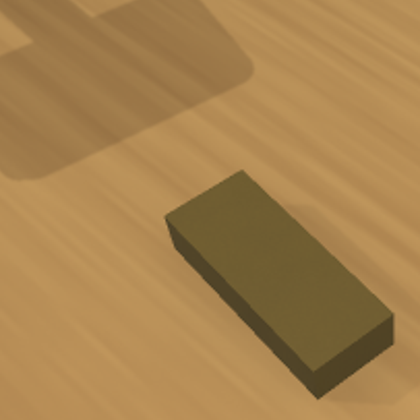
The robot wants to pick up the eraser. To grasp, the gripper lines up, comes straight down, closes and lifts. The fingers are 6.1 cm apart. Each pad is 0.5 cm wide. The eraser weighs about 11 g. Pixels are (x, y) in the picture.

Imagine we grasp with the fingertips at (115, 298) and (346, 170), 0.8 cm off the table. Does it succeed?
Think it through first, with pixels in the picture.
Way in: clear.
The fingers overlap it by 0.3 cm from their tips.
Width at the pads: 2.1 cm
Once gripped, the pads press on it head-on.
Weight: about 11 g
Center of mass: (278, 279), 1.5 cm horizontally from the middle of where it's gripped
The pads can hold that.
Answer: Yes
